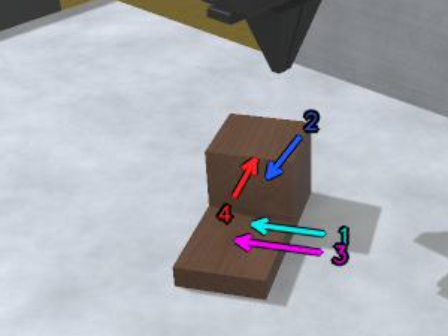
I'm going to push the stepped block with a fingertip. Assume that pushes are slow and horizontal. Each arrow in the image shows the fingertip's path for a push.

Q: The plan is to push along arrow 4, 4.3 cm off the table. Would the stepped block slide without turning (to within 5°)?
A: Yes
